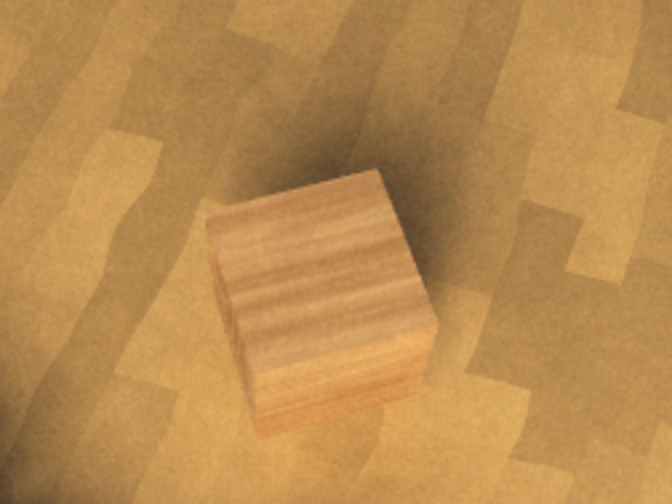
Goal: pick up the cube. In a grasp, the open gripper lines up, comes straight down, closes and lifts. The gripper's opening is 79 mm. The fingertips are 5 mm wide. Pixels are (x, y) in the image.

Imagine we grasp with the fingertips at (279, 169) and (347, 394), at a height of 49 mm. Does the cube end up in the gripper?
Yes.
